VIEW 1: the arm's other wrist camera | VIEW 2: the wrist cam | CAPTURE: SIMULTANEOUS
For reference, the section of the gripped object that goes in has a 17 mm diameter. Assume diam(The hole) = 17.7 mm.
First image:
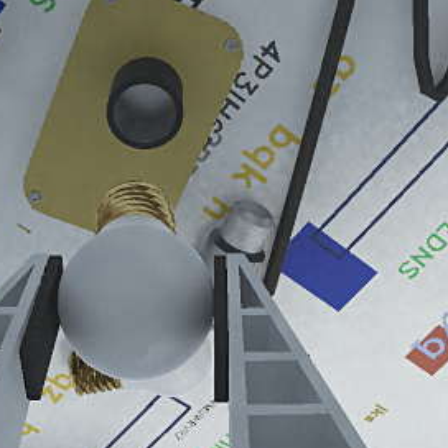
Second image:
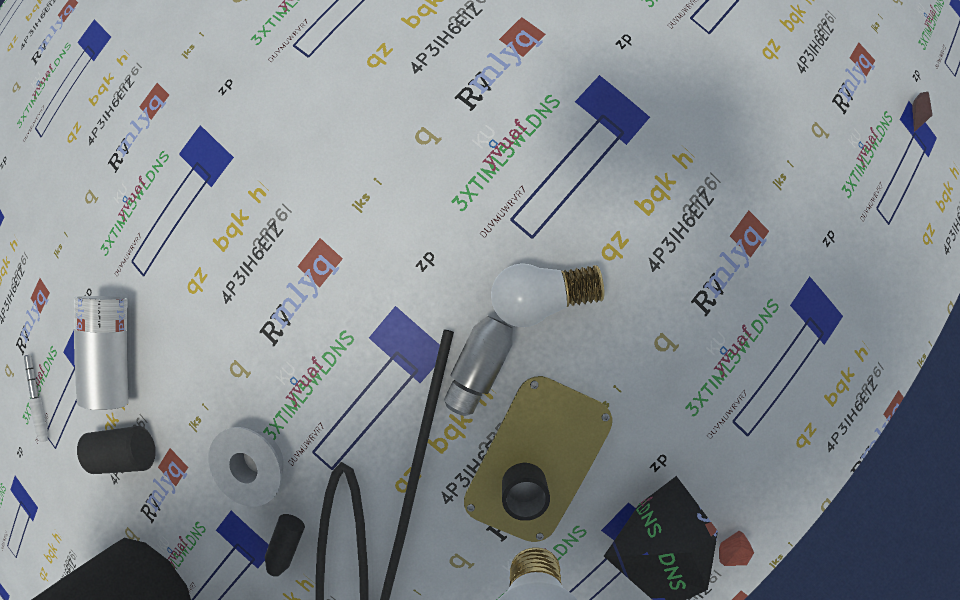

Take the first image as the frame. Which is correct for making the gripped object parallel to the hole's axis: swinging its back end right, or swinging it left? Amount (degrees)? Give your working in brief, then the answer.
Leading end at x=135, y=214
30 mm back along its center line: x=136, y=287
If it were straight, that would be at x=128, y=288
The difference has a component of 7.1 px right
At about 5.45 px/mm, that's 7.1 / 5.45 = 1.3 mm
Its back end leans asin(1.3 / 30) = 2° that way, so its leading end points left
=> 2° left
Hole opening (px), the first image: x=144, y=113
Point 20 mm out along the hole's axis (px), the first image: x=142, y=140
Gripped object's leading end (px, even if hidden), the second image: x=534, y=566
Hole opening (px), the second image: x=526, y=499
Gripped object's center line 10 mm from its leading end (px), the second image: x=535, y=582
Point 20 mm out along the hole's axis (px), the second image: x=528, y=518
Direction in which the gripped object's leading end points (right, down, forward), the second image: [0.08, -0.02, 1.00]
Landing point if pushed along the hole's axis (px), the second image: x=526, y=497
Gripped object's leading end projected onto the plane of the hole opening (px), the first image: x=144, y=116
